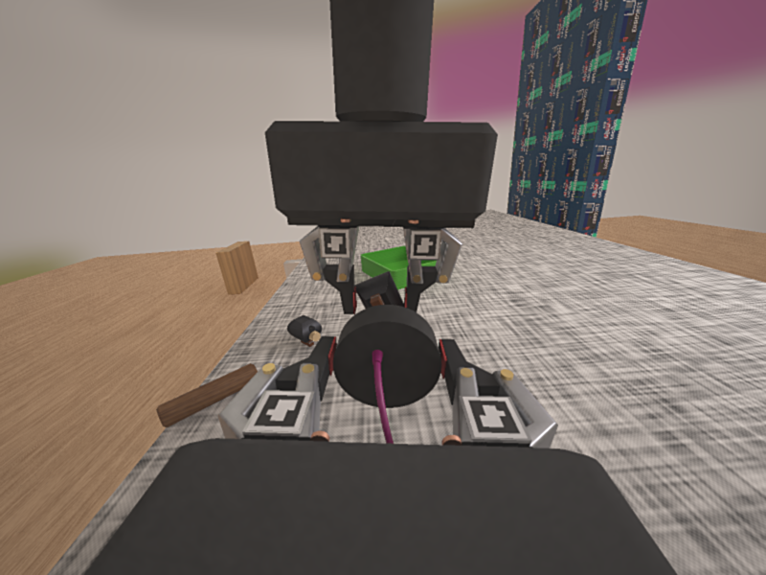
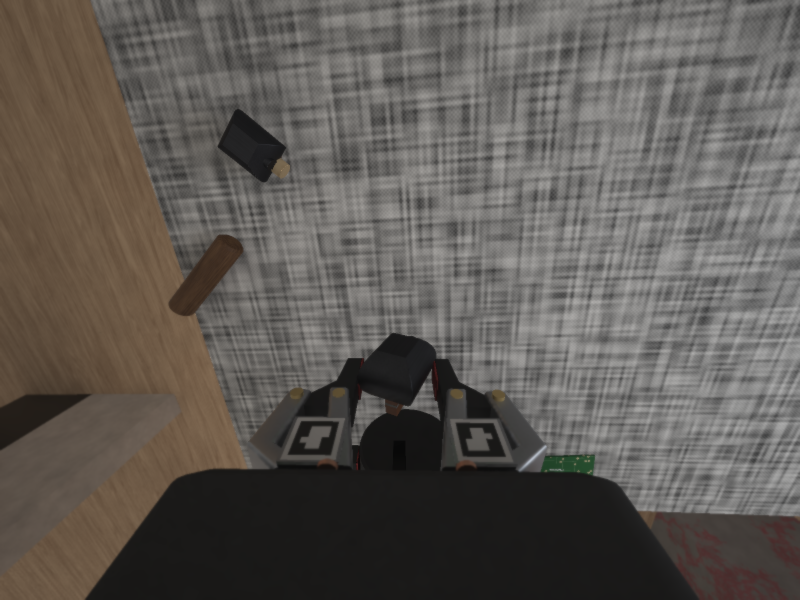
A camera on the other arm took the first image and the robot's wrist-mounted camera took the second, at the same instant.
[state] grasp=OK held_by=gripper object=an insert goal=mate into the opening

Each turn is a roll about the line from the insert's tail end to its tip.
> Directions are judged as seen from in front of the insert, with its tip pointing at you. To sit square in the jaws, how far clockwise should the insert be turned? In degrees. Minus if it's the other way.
+24

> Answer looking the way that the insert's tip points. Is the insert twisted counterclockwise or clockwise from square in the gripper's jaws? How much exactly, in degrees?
Clockwise, 24°

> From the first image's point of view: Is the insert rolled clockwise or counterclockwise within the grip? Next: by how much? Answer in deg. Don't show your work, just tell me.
Counterclockwise, 24°
